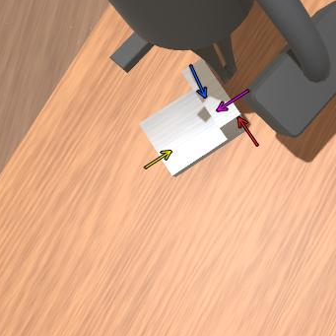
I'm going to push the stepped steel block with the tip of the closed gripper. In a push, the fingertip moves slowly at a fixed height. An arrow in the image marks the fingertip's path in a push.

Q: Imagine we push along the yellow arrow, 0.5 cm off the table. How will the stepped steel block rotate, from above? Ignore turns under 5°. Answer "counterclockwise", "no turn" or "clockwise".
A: no turn
